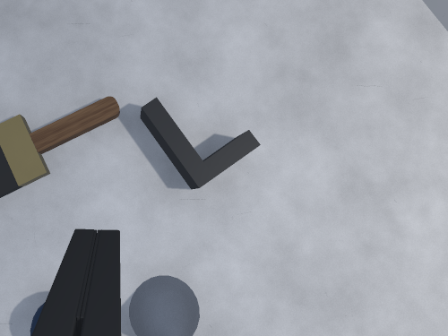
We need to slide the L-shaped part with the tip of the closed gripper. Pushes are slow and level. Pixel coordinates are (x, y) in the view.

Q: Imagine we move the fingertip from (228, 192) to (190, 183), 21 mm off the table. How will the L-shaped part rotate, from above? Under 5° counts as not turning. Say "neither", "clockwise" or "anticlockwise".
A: clockwise
